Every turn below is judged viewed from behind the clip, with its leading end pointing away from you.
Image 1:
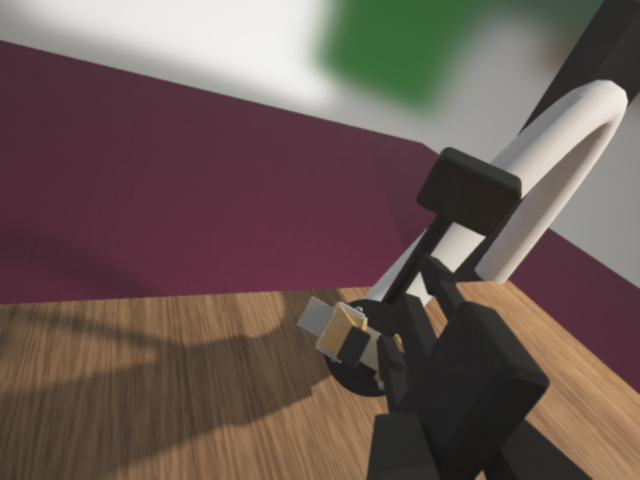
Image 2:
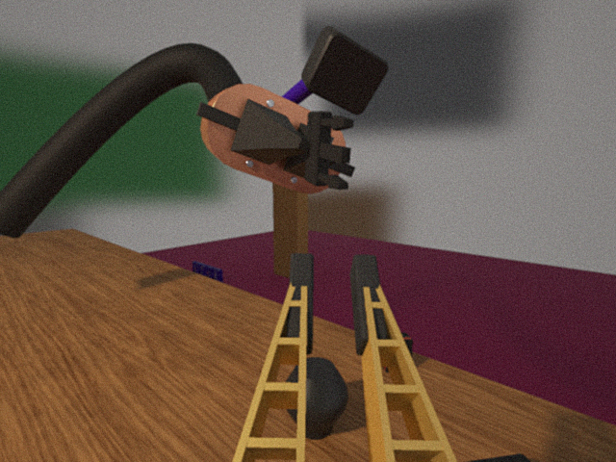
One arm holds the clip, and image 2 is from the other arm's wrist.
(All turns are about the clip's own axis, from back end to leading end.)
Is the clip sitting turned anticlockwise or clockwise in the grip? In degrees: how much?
Clockwise, 20°
